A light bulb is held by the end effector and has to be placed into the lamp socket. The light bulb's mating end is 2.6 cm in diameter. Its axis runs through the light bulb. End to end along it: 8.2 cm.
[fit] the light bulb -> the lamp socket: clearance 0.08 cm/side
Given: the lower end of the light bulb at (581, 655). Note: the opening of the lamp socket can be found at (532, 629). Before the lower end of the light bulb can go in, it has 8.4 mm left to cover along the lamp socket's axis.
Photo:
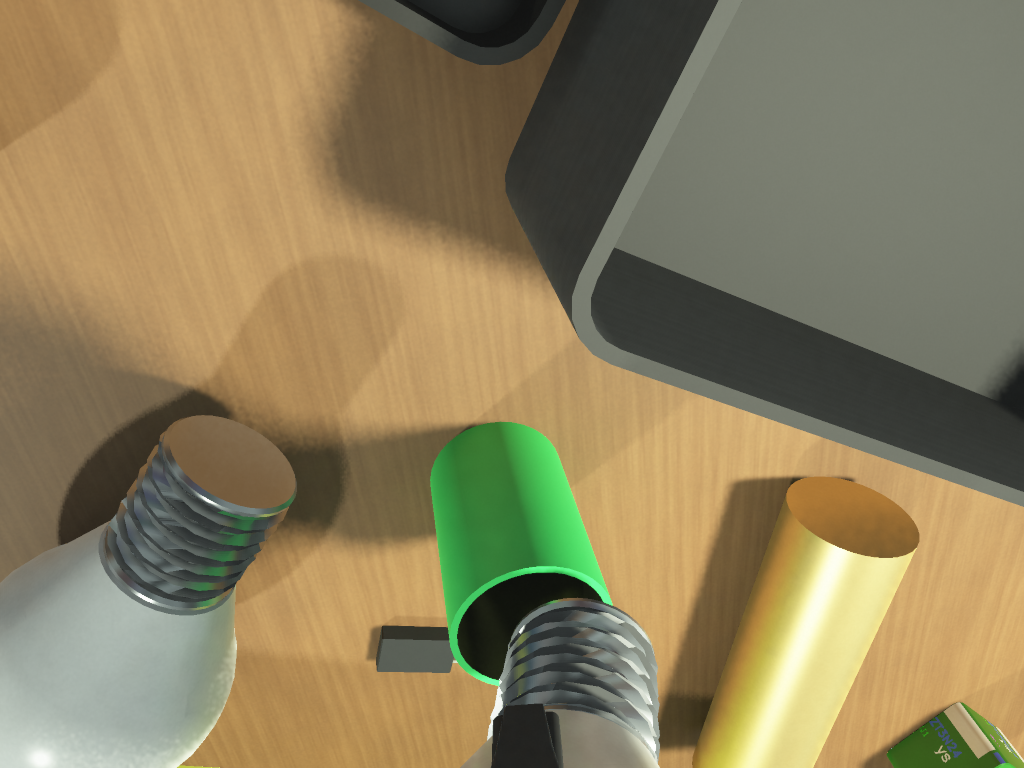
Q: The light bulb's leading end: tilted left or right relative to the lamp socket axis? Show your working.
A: Leading end at (581, 655)
20 mm back along its center line: (572, 746)
If it were straight, that would be at (612, 758)
The difference has a component of 35.3 px left
At about 6.65 px/mm, that's 35.3 / 6.65 = 5.3 mm
Its back end leans asin(5.3 / 20) = 15° that way, so its leading end points right
Answer: Right
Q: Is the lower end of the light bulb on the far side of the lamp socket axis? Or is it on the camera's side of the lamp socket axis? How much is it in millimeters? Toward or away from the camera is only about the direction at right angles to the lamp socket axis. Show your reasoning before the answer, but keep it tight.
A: Leading end at (581, 655), lamp socket at (532, 629)
Gap along the axis ≈ 8.4 mm
Pushed straight in, it lands at (570, 618)
Its miss has a component of 0.3 px towards the camera
Scale that way ≈ 3.88 px/mm
Offset = 0.3 / 3.88 = 0.1 mm
Answer: Camera's side, 0.1 mm
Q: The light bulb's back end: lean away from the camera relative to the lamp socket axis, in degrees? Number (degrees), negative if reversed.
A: -11
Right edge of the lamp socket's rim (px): (606, 609)
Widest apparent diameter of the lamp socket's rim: 152 px
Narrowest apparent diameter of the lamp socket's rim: 106 px
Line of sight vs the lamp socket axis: 48 deg
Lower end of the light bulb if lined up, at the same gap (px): (541, 666)
